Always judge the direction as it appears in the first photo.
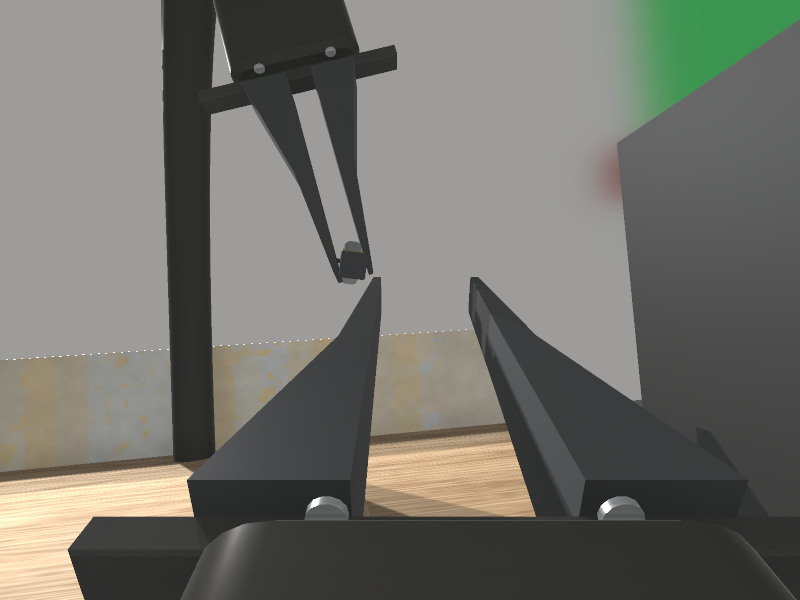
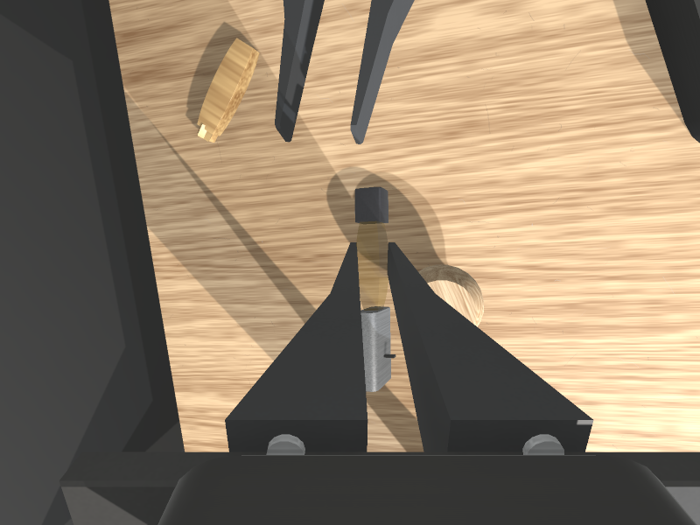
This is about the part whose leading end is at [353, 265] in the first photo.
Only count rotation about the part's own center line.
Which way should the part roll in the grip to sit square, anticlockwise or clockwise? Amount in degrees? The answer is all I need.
anticlockwise, 22.1 degrees

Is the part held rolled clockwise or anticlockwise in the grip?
clockwise
